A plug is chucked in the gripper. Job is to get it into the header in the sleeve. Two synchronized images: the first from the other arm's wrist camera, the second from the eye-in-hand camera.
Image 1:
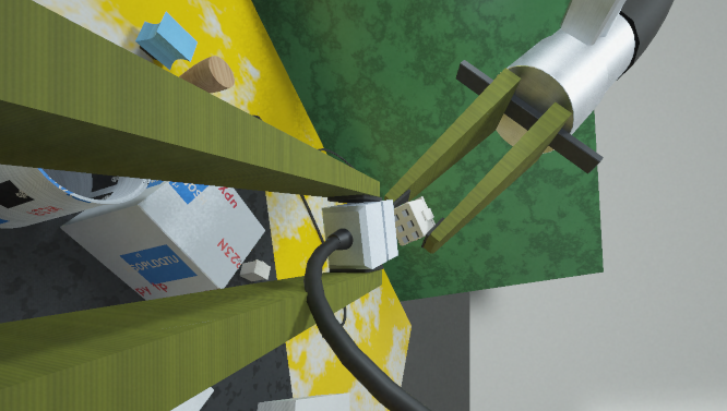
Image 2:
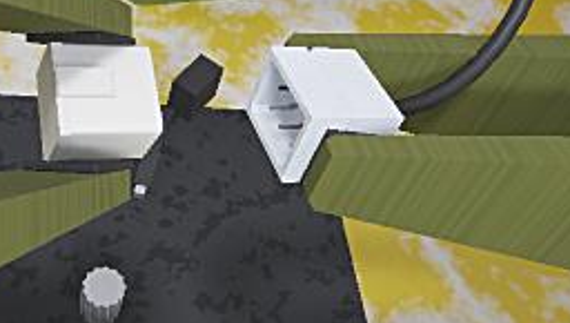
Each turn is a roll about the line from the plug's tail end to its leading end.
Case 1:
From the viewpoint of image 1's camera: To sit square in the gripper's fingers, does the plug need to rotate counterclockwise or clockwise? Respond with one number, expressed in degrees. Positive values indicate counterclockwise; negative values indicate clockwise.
27
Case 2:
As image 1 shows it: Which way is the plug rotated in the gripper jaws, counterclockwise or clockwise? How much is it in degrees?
27° clockwise
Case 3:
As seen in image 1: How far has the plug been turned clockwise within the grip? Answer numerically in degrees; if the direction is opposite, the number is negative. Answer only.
27
